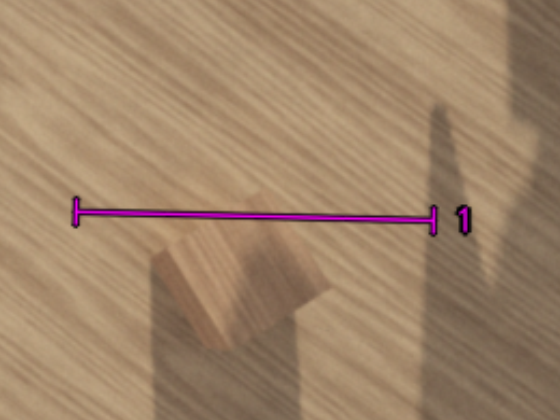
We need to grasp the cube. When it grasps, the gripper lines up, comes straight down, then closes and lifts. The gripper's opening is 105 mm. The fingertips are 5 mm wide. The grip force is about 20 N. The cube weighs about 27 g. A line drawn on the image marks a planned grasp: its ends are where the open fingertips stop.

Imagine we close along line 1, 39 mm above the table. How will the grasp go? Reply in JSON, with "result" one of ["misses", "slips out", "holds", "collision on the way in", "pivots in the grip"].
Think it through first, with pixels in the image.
Open fingertips: [76, 211] and [433, 220]
Way in: clear.
Between the pads: nothing. They close 3 mm short of it.
Answer: {"result": "misses"}
